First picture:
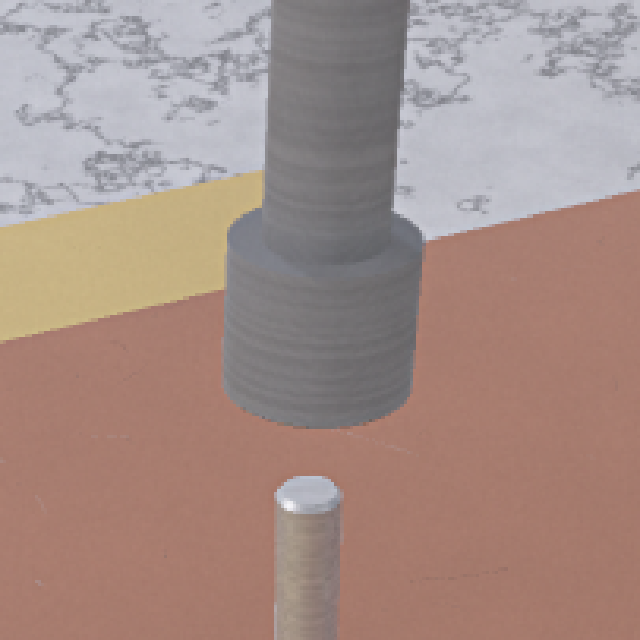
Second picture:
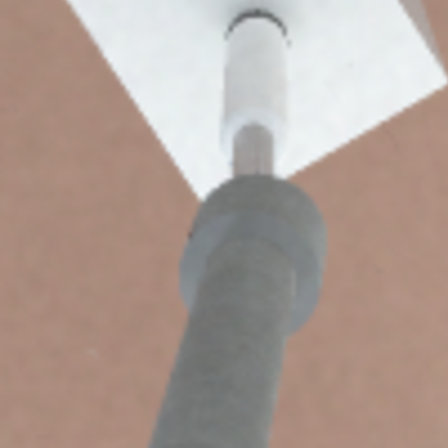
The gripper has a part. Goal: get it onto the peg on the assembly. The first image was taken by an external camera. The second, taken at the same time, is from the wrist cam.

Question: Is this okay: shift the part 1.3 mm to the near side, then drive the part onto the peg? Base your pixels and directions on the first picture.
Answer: Not yet. That move goes the wrong way. Tilt the part's tail end 2° left and 4° to the near side, pivoting on its leading end. Move the part 1.3 mm to the far side. Then push it straight on.
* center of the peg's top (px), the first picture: (309, 490)
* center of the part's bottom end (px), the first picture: (316, 385)
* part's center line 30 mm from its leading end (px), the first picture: (339, 21)
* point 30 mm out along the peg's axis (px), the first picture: (314, 162)
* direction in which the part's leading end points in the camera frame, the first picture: [0.01, 0.81, 0.58]
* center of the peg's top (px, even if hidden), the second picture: (252, 210)
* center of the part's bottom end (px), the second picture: (259, 236)
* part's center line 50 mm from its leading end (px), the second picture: (210, 439)
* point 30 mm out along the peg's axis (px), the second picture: (249, 311)
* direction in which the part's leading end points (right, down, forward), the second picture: [0.13, -0.22, 0.97]
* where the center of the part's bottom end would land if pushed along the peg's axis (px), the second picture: (260, 203)
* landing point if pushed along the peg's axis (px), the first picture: (313, 498)
